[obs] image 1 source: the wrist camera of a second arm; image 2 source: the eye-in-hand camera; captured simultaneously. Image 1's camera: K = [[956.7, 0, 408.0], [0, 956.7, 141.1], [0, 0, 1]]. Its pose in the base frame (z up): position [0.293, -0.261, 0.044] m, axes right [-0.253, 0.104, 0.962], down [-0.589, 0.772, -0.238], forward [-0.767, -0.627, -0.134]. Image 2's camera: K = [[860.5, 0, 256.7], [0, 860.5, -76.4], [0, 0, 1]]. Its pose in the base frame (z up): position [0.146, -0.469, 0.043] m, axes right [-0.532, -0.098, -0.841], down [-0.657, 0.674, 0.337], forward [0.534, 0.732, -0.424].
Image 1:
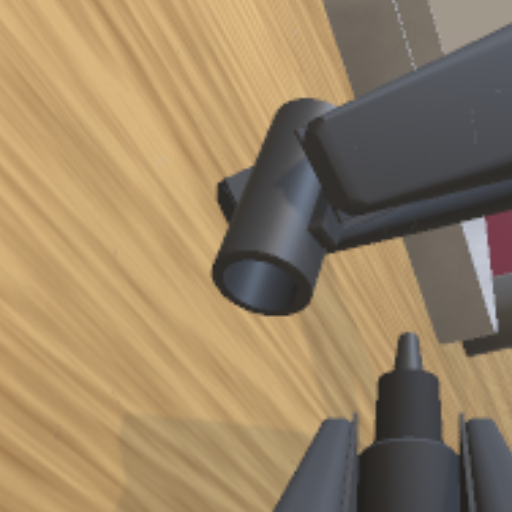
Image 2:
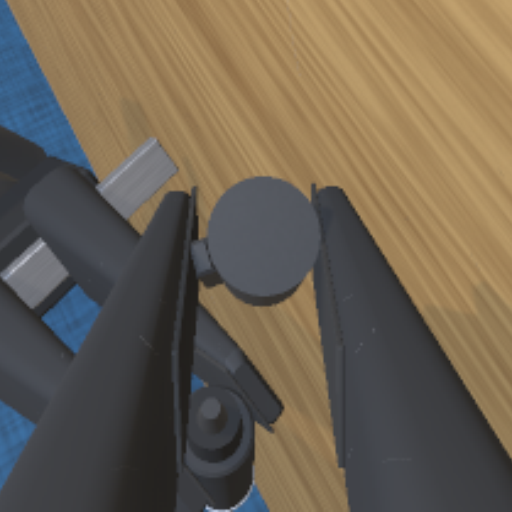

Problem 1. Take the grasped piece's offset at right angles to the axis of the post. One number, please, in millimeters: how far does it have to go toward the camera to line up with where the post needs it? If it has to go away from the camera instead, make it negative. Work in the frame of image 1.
-7 mm
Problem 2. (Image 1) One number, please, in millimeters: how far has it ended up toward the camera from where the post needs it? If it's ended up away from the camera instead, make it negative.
+7 mm
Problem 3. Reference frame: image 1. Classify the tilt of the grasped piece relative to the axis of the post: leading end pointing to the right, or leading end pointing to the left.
left
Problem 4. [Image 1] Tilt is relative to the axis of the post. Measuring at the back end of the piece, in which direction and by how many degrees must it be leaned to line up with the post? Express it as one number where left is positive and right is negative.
+10.6°
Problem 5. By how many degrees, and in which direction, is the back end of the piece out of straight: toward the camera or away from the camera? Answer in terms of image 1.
7.9°, away from the camera
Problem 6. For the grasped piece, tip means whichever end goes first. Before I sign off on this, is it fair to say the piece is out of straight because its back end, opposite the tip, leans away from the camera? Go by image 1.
Yes
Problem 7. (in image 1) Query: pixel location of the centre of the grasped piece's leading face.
[261, 285]
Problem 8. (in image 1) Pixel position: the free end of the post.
[408, 336]
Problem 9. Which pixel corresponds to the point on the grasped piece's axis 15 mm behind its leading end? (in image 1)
[289, 207]
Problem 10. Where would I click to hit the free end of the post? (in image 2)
[210, 408]
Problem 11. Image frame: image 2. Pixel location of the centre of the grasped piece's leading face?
[262, 257]
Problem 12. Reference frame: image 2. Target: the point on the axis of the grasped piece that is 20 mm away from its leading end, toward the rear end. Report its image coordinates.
[263, 244]
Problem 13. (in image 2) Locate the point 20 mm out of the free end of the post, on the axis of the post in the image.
[205, 377]
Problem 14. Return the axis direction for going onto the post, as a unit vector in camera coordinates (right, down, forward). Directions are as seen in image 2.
[-0.01, 0.63, 0.77]
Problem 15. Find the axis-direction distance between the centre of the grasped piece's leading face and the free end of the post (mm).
4 mm
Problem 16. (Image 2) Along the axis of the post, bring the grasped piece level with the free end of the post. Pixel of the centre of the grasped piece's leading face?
[262, 264]
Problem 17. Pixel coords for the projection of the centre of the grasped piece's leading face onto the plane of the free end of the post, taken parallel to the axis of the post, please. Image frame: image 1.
[258, 308]
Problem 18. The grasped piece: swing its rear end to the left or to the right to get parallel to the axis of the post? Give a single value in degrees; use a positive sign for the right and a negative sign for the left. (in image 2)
0.5
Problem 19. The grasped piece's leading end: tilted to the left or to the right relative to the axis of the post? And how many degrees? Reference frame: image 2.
right, 0.5 degrees
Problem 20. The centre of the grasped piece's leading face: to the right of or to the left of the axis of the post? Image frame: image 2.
right
